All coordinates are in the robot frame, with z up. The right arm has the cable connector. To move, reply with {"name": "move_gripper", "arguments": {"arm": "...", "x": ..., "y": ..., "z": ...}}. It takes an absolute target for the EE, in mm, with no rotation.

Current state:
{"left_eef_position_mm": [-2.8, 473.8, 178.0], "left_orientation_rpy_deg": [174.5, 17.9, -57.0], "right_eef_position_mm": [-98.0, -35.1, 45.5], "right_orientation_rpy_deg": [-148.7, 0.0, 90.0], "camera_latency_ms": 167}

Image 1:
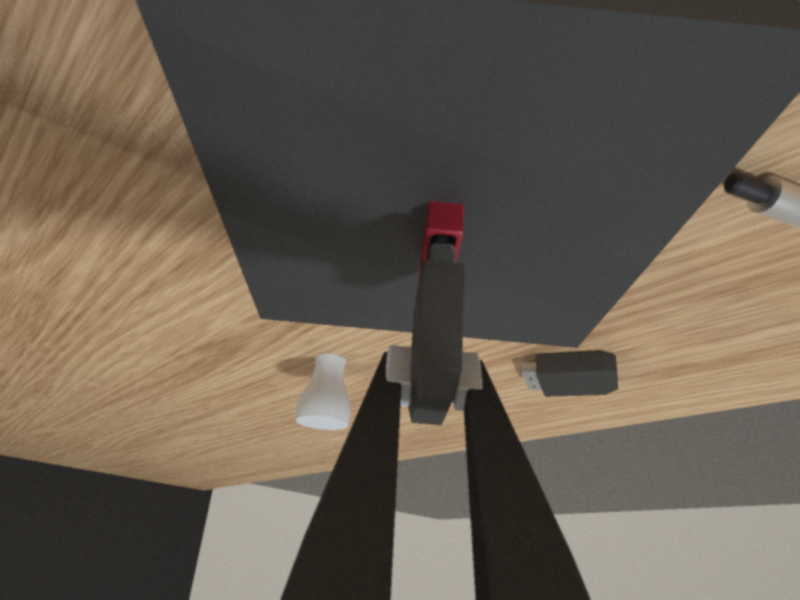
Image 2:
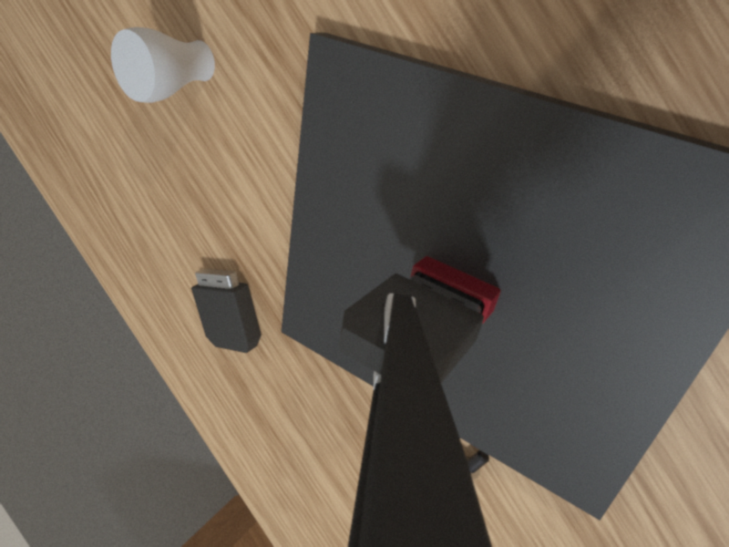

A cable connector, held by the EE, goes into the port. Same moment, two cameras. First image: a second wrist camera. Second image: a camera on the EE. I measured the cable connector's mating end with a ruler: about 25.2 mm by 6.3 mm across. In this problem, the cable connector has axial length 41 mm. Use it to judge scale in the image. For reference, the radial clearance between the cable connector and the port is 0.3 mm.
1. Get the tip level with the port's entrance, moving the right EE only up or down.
{"name": "move_gripper", "arguments": {"arm": "right", "x": -98.0, "y": -35.1, "z": 42.9}}

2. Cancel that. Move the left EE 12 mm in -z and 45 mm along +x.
{"name": "move_gripper", "arguments": {"arm": "left", "x": 42.2, "y": 473.8, "z": 166.0}}
